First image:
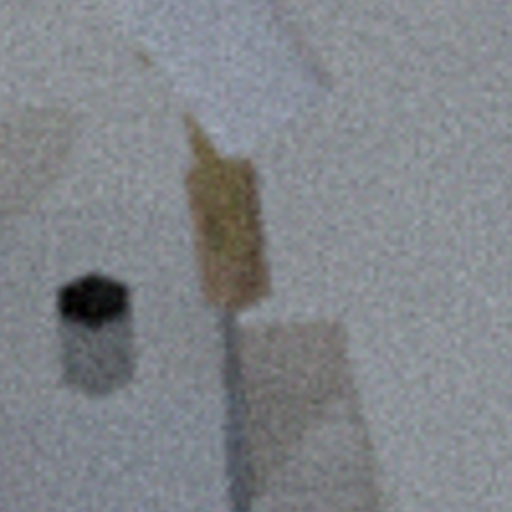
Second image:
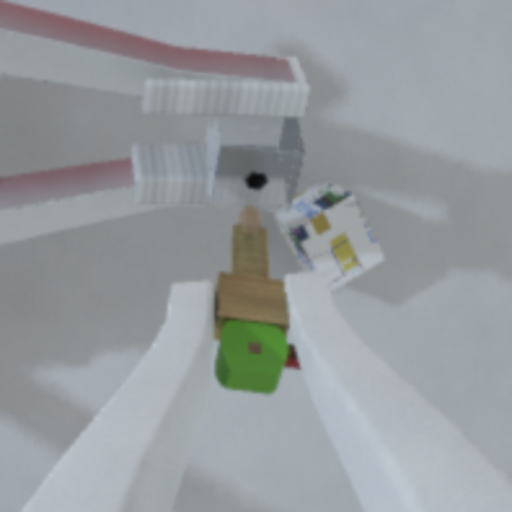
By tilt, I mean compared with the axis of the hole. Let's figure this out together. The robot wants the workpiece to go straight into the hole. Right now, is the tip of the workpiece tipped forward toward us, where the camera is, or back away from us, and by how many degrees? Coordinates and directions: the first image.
Back away from us, 4 degrees.
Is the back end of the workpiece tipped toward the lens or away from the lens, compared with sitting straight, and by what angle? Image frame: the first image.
Toward the lens, 4°
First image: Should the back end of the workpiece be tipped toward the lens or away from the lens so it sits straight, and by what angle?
Away from the lens, 4°
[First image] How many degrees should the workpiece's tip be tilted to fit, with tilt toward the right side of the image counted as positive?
-5°
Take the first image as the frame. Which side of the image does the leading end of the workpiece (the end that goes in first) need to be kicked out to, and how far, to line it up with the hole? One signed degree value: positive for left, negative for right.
5°
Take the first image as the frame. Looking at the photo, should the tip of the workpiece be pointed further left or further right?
It should be pointed further left.
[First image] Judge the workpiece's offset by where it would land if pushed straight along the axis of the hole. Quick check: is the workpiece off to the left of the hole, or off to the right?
It's off to the right.
